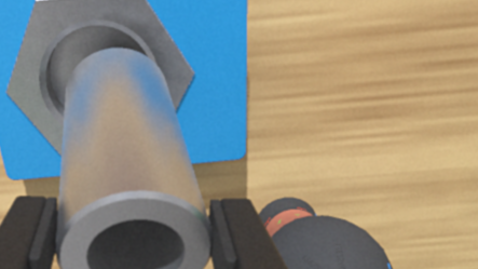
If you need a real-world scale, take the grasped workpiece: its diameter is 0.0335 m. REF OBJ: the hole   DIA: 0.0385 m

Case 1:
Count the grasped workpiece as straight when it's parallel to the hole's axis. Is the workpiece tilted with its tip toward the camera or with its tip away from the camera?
It's tilted 9° with its tip toward the camera.
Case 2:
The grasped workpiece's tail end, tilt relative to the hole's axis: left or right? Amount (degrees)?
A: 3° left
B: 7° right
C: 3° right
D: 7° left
B
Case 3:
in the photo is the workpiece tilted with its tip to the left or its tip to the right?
left
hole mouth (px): [99, 83]
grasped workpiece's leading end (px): [117, 97]
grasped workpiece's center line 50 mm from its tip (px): [128, 193]
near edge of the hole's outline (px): [109, 27]
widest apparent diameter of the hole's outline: 111 px
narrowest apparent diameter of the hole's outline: 106 px
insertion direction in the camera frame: [-0.01, -0.47, 0.88]
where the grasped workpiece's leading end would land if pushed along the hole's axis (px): [118, 85]
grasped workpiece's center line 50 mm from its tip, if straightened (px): [109, 160]
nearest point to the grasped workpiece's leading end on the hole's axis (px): [96, 94]
